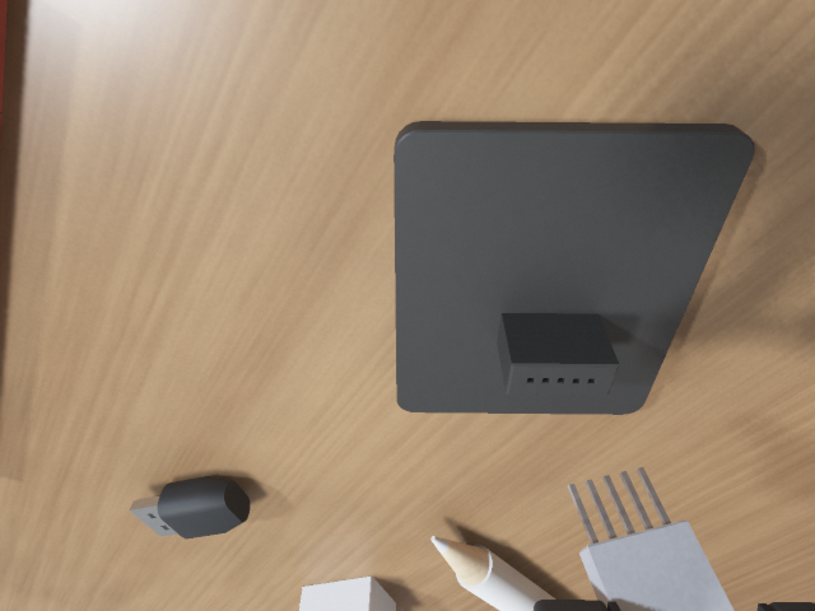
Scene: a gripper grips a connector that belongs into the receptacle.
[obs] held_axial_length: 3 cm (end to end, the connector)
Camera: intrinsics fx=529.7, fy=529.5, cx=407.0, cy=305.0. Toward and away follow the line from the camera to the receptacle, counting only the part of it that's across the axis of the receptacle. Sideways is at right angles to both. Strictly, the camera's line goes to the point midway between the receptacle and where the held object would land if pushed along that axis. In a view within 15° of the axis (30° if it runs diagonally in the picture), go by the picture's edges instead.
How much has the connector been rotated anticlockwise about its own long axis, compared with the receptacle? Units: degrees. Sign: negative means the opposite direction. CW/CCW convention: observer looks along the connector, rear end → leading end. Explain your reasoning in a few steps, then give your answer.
Across its leading end, its midline runs from x=568, y=485 to x=642, y=467
Matched to the receptacle, that would run from x=568, y=485 to x=642, y=467
So it's rolled about 0°
Answer: 0
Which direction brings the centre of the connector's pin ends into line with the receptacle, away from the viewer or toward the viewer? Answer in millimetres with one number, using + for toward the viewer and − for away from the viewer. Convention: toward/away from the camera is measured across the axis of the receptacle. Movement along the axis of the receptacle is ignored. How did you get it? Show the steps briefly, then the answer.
Leading end at x=605, y=476, receptacle at x=561, y=381
Gap along the axis ≈ 19.7 mm
Pushed straight in, it lands at x=571, y=370
Its miss has a component of 8.2 px toward the viewer
Scale that way ≈ 4.06 px/mm
Offset = 8.2 / 4.06 = 2.0 mm
Answer: -2.0
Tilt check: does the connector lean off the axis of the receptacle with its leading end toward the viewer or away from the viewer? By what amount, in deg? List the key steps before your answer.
If it were straight, the connector would be seen about 59° from end-on
It's seen about 78° from end-on
Its rear end leans 78 - 59 = 19° away from the viewer, so its leading end points toward the viewer
Answer: 19° toward
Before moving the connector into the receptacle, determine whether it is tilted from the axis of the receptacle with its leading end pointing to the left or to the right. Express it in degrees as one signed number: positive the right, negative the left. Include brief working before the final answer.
Leading end at x=605, y=476
10 mm back along its center line: x=641, y=554
If it were straight, that would be at x=628, y=549
The difference has a component of 10.9 px to the right
At about 8.55 px/mm, that's 10.9 / 8.55 = 1.3 mm
Its rear end leans asin(1.3 / 10) = 7° that way, so its leading end points to the left
Answer: -7
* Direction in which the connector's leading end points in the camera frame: [-0.23, -0.79, 0.57]
